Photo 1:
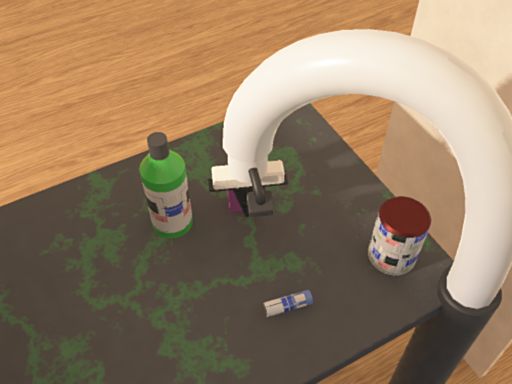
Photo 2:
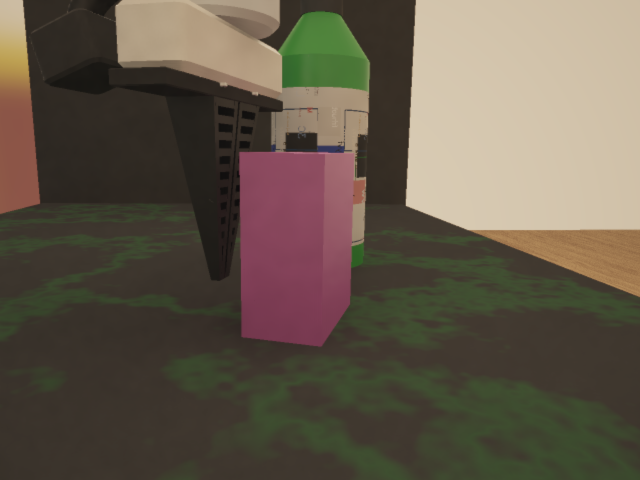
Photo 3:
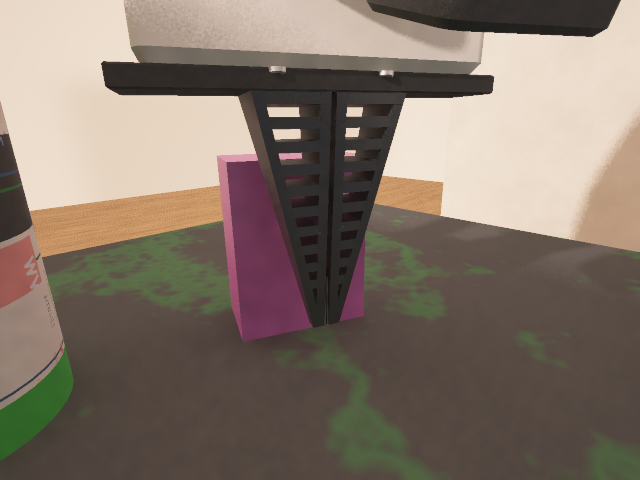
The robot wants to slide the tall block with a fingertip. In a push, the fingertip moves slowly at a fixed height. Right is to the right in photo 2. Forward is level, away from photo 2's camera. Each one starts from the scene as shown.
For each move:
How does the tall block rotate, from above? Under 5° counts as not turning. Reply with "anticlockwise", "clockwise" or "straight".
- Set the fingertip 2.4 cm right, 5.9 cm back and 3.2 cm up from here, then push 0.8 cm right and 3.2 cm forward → straight
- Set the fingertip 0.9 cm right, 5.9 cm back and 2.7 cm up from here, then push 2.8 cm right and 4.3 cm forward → straight
